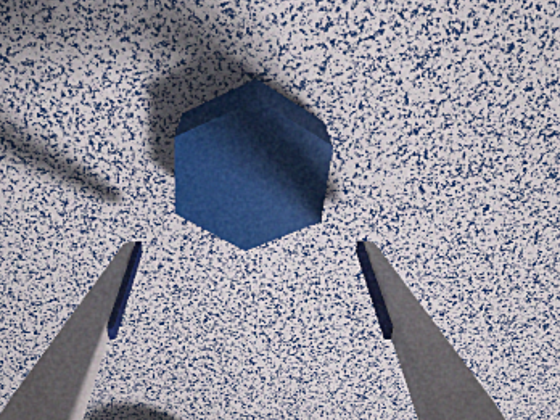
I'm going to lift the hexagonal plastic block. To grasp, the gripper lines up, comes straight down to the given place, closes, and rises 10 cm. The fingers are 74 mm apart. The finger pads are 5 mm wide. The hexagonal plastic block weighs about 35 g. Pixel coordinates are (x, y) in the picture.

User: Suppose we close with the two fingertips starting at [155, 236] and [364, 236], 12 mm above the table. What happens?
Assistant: A finger catches its edge, and pushes it aside.
